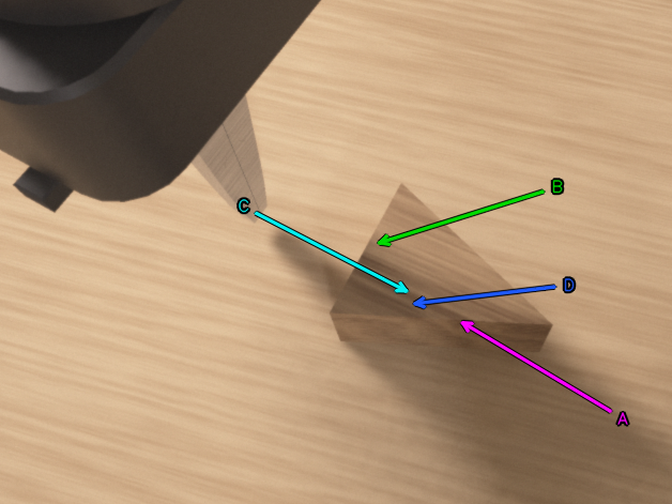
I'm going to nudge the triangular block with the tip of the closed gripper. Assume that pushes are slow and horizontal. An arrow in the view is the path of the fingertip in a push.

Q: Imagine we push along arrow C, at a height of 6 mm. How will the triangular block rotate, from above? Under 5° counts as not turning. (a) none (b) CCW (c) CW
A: a

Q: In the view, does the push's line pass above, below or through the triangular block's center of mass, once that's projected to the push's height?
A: Through it

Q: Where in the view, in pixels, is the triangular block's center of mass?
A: [426, 287]

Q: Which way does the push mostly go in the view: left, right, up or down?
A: right
